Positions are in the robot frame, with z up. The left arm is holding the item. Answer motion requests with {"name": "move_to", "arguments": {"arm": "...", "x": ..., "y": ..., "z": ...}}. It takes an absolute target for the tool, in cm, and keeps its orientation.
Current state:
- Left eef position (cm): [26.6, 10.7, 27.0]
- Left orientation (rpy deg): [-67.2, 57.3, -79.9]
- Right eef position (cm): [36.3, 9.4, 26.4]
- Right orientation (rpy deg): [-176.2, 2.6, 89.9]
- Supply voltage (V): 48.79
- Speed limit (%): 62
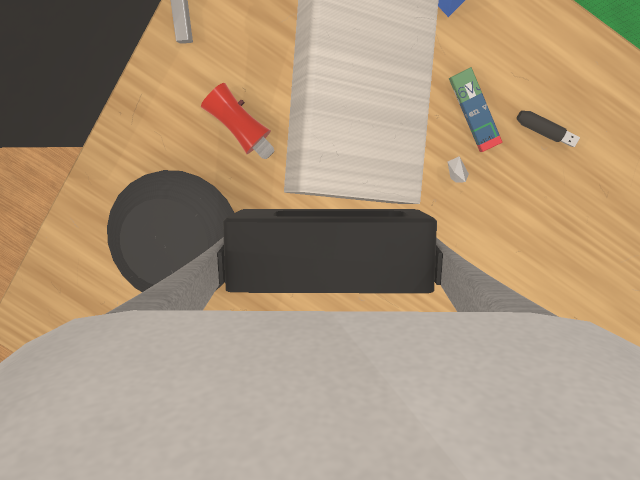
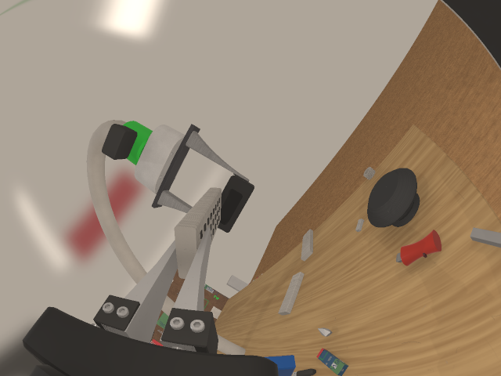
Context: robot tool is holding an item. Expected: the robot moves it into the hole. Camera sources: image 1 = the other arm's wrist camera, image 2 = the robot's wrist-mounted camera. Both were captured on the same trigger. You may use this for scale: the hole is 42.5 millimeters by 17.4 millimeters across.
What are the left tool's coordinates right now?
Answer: [26.6, 10.7, 27.0]

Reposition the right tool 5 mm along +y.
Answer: {"name": "move_to", "arguments": {"arm": "right", "x": 36.3, "y": 9.9, "z": 26.4}}
